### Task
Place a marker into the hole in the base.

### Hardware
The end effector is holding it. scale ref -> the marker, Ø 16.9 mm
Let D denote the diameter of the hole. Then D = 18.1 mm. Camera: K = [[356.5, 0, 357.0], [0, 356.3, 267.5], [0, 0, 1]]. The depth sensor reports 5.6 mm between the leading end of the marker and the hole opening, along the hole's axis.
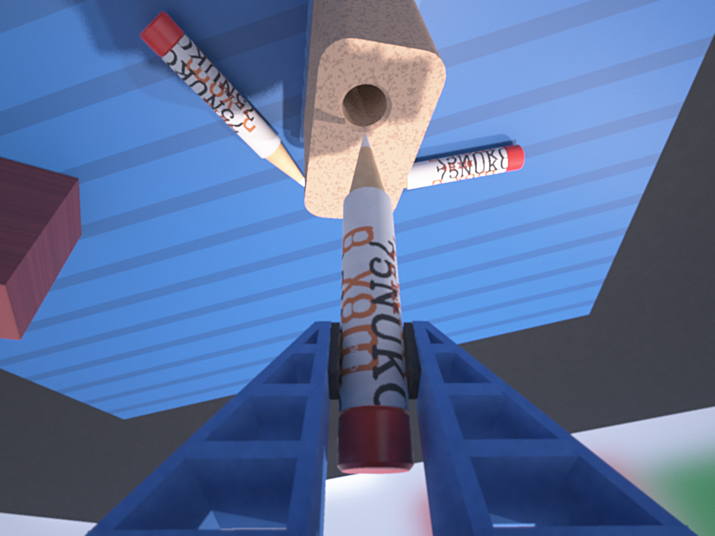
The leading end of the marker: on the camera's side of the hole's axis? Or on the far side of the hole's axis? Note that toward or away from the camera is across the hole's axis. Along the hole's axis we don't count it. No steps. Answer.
Far side
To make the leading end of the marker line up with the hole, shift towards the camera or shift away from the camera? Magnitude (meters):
0.0084 m towards
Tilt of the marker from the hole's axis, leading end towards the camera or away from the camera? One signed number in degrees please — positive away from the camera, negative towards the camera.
1
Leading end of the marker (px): (365, 136)
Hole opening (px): (364, 108)
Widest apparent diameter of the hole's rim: 46 px
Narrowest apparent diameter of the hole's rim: 42 px
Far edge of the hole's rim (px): (368, 128)
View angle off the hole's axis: 32°
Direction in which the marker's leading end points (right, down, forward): [-0.01, -0.82, 0.57]
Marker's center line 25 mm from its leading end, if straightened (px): (372, 177)
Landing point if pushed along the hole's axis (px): (363, 128)
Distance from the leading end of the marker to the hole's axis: 0.0086 m
